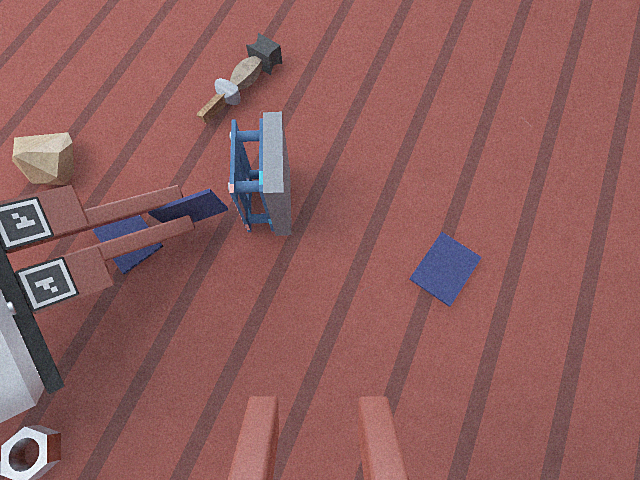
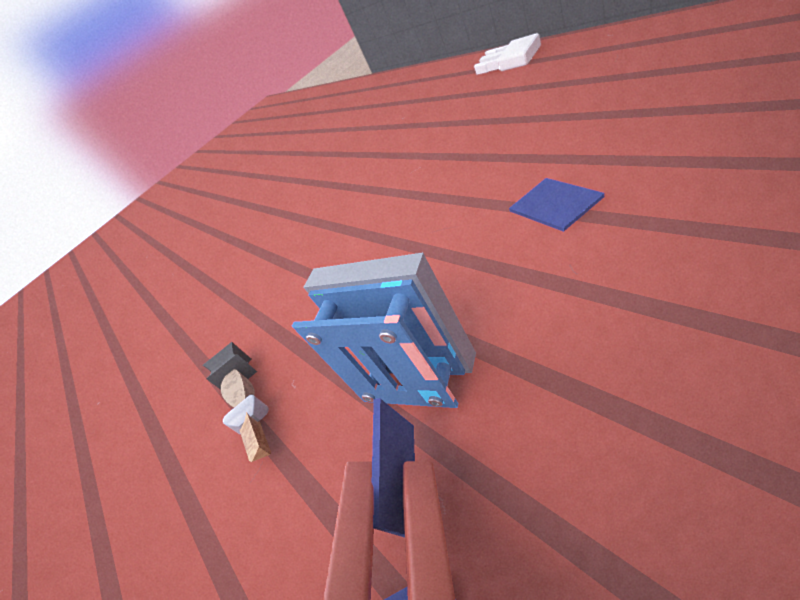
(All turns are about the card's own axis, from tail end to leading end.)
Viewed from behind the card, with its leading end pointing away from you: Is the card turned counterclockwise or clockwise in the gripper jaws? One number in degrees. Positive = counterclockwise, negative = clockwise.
25.5
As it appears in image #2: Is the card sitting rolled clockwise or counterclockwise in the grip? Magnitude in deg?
counterclockwise, 25.5 degrees
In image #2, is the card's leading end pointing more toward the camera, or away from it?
away
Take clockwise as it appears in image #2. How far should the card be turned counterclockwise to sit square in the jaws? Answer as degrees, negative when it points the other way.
-25.5
